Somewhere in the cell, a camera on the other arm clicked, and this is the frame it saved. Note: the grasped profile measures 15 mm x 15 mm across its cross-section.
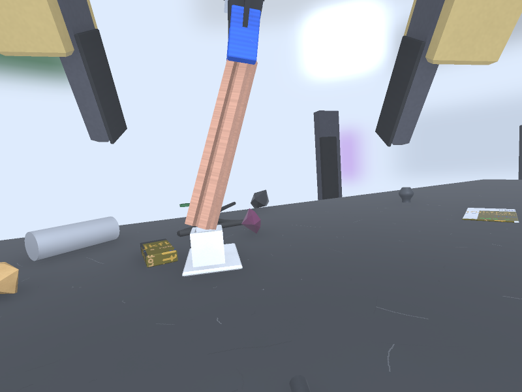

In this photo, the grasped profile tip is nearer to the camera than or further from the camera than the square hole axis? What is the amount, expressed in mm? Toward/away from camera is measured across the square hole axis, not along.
Can't tell exactly from this view: somewhere between 20.0 mm nearer and 5.0 mm nearer. I'd look again from closer, or from another side.

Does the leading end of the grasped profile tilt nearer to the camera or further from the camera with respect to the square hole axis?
nearer

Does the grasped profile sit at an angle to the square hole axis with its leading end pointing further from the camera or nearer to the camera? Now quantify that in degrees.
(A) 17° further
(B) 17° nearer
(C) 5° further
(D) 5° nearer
D

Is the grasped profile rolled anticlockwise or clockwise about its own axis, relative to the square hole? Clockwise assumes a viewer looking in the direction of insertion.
clockwise

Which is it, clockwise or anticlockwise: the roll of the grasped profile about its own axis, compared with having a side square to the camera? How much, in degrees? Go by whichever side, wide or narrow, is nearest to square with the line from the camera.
28° clockwise

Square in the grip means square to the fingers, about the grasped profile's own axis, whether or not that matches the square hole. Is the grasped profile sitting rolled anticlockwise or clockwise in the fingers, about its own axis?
clockwise

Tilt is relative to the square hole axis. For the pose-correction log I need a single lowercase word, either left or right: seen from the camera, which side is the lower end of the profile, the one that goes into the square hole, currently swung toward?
left

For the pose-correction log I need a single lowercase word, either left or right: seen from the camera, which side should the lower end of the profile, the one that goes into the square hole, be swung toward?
right

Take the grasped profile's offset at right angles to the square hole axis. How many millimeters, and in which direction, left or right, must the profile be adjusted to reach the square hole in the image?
3.7 mm, right

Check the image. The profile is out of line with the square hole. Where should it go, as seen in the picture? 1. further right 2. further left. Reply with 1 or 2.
1
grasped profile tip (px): [200, 226]
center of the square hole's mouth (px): [206, 228]
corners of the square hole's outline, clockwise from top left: [195, 227], [217, 225], [218, 229], [194, 232]
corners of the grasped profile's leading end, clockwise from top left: [184, 223], [196, 224], [215, 229], [205, 229]
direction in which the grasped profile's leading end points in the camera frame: [-0.23, 0.97, -0.06]
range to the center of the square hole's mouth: 19.4 cm
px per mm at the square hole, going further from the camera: 0.3
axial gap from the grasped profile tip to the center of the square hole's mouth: 3.8 mm
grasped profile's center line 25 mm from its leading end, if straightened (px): [197, 188]
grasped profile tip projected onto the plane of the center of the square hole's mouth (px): [201, 232]
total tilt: 20°
